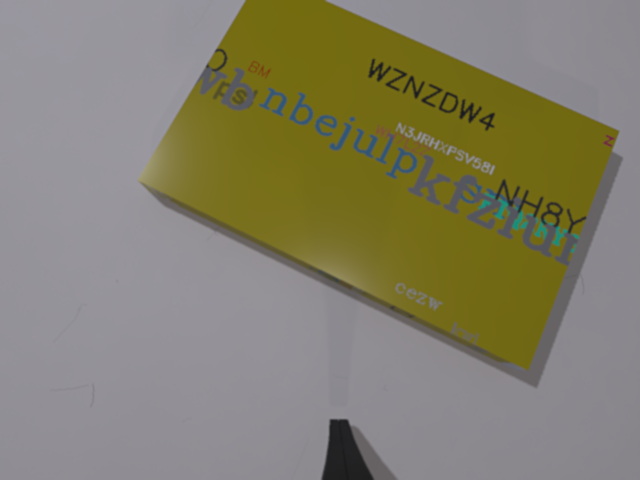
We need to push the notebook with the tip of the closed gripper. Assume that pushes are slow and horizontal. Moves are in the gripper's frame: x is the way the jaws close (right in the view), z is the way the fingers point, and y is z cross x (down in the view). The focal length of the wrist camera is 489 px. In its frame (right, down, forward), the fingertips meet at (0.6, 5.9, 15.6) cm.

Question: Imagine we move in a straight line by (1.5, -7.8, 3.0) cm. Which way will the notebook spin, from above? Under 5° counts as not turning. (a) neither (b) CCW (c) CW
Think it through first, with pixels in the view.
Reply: The push goes from (338, 424) to (380, 176).
In the view, it goes mostly up.
The center of mass is at (381, 161).
The push's line passes through the center of mass.
Pushing up, through the center of mass, slides it with almost no turn.
Answer: a

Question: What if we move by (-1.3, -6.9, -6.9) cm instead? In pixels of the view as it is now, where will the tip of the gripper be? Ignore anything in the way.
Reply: (288, 249)

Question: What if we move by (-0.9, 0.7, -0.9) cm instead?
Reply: (309, 462)

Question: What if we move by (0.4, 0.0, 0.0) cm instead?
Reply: (350, 424)
